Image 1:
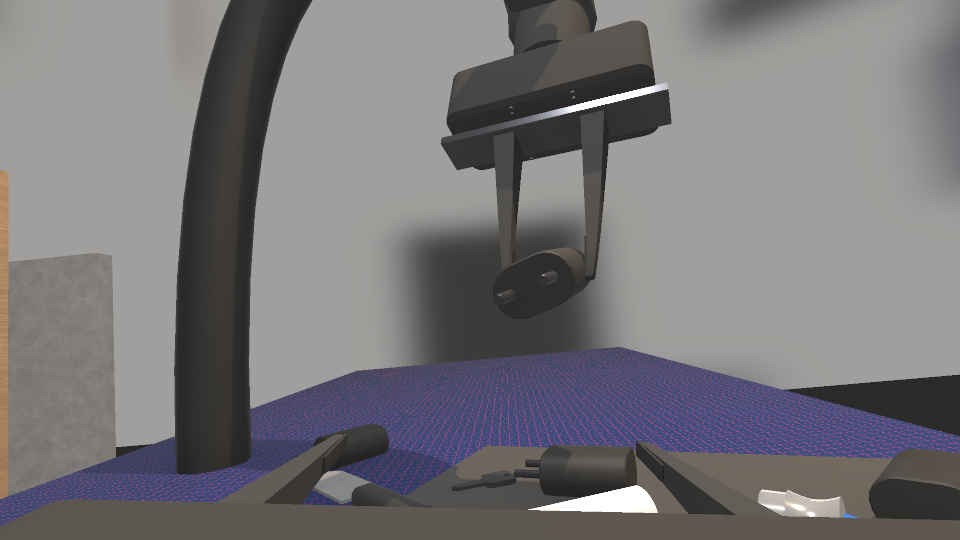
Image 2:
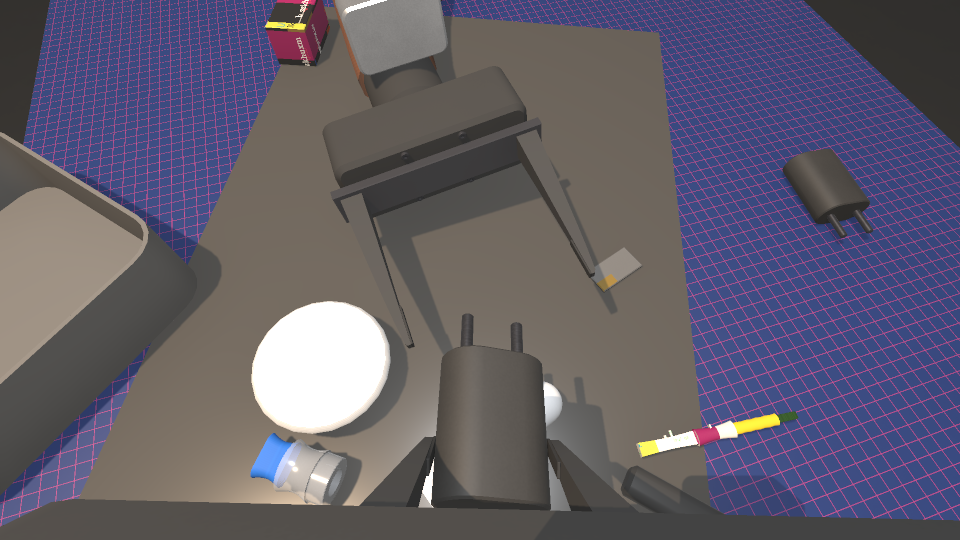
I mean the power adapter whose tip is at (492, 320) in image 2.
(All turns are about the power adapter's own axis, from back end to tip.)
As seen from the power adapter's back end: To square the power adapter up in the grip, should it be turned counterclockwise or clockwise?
Counterclockwise
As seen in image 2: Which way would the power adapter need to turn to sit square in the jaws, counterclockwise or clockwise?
Counterclockwise
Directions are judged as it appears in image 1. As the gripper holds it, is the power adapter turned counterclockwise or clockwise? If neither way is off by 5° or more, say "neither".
Counterclockwise
